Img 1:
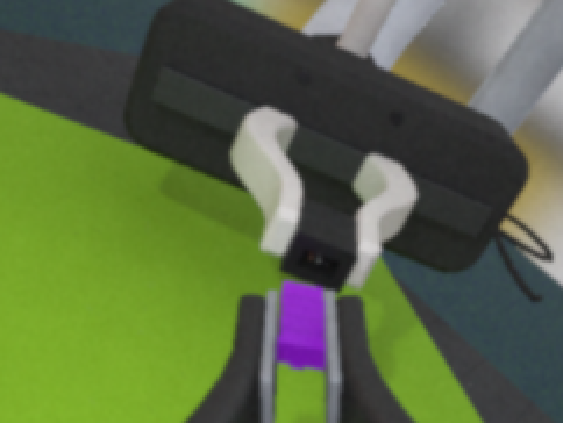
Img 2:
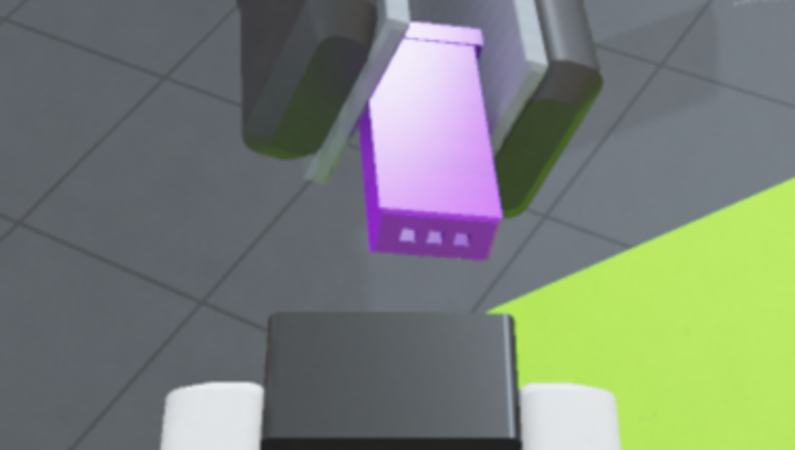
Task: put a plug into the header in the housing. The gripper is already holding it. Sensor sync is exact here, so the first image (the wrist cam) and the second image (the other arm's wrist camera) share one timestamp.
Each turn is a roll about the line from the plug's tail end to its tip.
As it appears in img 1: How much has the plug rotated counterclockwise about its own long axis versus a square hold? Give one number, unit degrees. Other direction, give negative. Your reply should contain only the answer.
-13
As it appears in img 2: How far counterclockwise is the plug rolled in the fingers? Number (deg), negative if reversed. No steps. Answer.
13
